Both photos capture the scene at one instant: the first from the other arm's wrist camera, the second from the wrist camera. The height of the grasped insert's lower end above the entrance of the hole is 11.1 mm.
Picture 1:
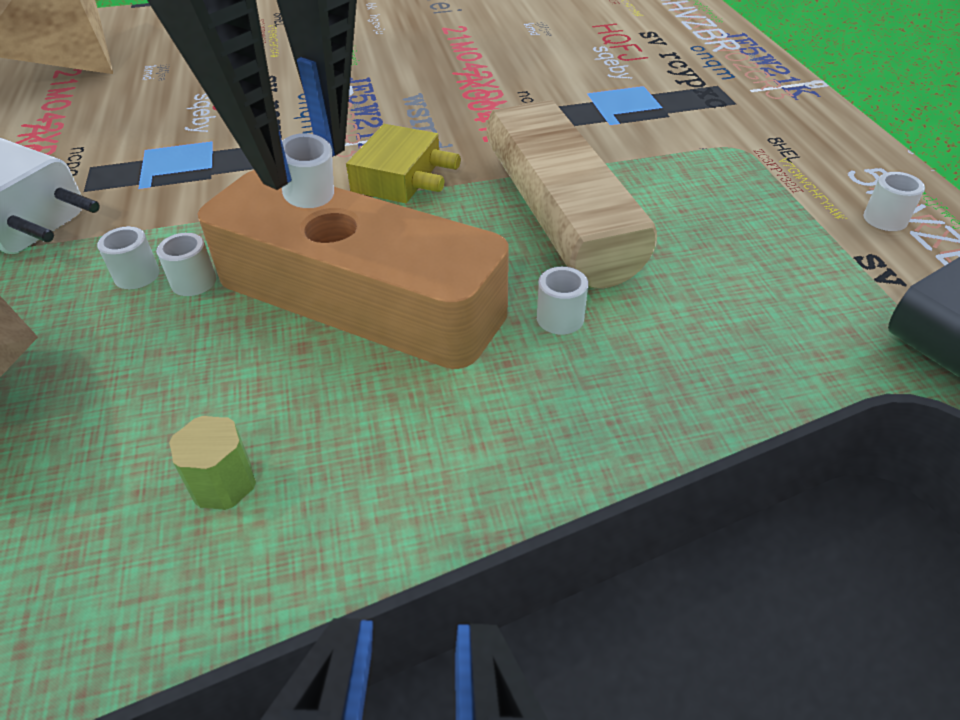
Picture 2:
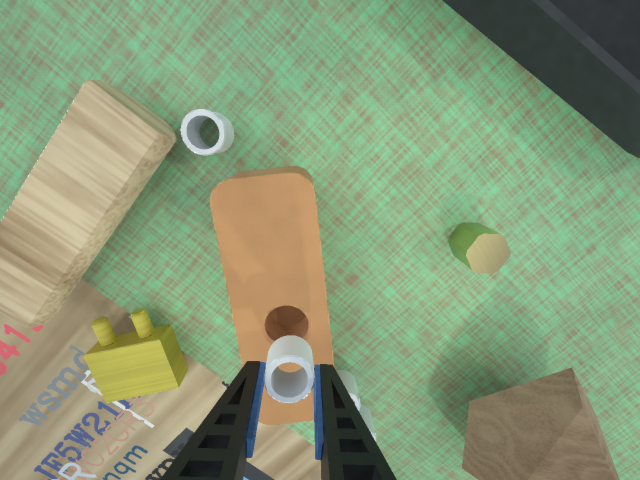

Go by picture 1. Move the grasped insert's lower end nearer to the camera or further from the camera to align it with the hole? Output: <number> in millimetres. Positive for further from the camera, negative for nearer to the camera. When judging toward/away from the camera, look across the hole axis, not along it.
-2.2
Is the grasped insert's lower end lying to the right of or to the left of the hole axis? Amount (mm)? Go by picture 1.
Left, 4.2 mm
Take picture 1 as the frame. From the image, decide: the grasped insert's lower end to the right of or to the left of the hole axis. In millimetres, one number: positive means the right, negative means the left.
-4.2
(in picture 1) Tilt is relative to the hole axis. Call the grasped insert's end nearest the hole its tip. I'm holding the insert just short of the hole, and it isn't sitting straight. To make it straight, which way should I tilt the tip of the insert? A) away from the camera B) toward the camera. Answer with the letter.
B
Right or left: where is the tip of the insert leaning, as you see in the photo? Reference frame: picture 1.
left
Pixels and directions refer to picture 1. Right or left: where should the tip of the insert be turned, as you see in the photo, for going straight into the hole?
right
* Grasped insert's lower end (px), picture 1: [308, 191]
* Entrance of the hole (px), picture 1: [330, 224]
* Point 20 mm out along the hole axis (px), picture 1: [318, 165]
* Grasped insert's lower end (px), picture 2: [290, 356]
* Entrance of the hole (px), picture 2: [286, 327]
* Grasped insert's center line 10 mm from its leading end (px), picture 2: [289, 371]
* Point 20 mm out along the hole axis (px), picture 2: [283, 362]
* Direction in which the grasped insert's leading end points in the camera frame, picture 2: [-0.07, -0.12, 0.99]
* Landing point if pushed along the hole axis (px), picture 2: [291, 337]
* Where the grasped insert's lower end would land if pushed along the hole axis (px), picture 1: [315, 223]
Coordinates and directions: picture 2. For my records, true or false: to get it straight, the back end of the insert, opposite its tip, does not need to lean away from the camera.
False
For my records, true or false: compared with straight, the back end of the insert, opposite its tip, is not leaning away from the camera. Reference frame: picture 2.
True
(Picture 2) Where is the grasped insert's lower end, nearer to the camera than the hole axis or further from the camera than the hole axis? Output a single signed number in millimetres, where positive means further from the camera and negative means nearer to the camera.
4.2
